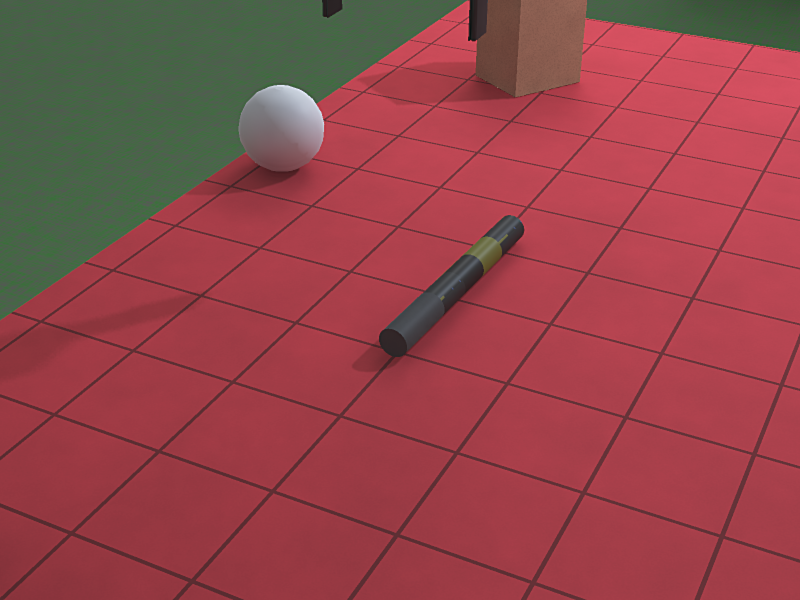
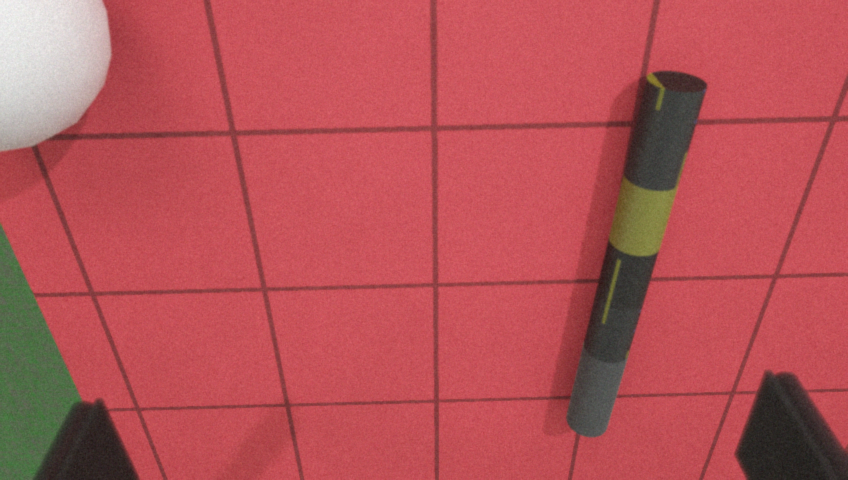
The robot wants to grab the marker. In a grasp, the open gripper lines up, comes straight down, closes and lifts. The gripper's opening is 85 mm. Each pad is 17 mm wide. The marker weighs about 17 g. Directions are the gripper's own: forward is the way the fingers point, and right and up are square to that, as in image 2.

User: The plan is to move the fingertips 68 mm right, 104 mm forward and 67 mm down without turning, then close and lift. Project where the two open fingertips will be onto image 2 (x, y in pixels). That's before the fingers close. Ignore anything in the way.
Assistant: (506, 299) and (769, 287)

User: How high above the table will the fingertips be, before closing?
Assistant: 16 mm

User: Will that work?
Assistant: No

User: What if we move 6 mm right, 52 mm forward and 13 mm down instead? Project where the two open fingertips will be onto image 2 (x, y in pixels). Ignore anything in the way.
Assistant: (254, 276) and (656, 259)
